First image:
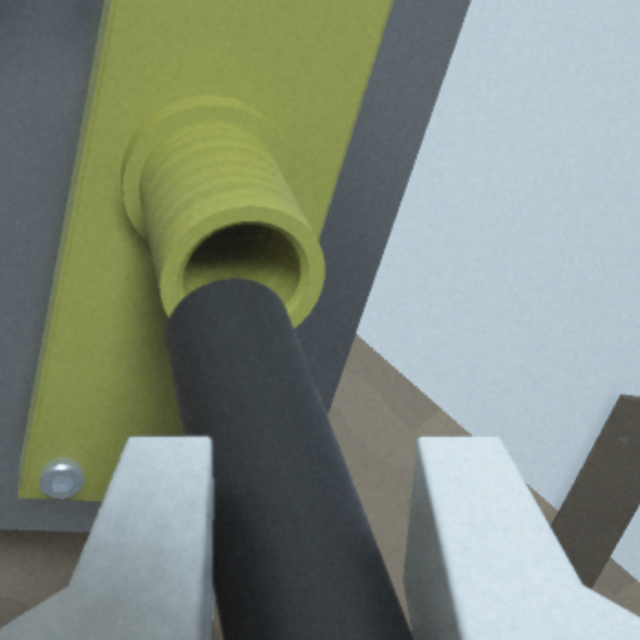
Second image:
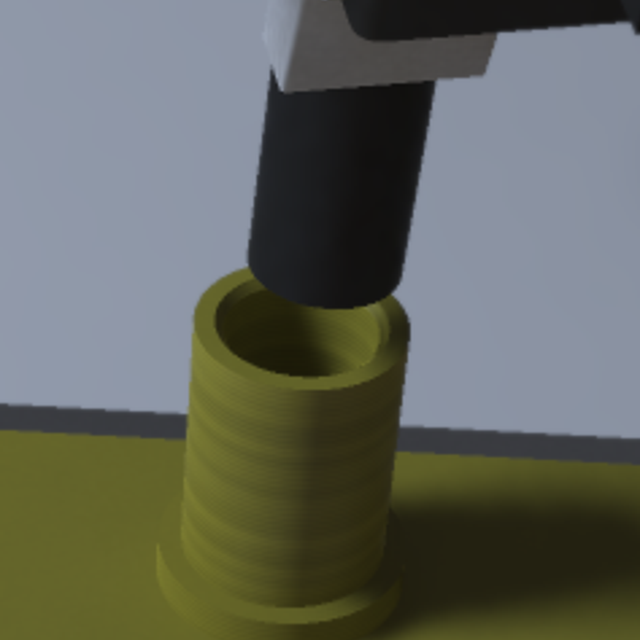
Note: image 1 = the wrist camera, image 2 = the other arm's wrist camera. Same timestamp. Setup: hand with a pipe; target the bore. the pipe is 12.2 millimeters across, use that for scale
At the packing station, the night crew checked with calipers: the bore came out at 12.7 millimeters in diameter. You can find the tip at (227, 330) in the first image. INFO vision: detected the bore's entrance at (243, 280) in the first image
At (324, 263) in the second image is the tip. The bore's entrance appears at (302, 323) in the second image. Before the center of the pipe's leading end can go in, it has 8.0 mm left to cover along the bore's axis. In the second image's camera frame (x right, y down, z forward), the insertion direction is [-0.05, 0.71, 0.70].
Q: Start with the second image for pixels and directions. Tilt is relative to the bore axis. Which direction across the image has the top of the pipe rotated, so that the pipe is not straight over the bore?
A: Right

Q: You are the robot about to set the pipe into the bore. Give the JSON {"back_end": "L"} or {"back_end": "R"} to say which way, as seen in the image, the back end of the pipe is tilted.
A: {"back_end": "R"}
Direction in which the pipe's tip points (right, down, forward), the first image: [-0.20, -0.50, 0.84]
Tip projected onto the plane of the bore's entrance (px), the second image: (316, 346)
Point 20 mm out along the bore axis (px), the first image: (287, 400)
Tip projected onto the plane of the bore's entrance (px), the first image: (214, 287)
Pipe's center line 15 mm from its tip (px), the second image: (350, 94)
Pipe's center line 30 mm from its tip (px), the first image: (301, 586)

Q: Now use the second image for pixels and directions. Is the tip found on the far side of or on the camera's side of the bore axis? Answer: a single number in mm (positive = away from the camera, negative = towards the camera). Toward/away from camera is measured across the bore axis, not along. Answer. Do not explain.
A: -2.9

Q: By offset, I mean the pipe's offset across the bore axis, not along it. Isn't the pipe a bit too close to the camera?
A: Yes
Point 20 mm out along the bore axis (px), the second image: (321, 107)
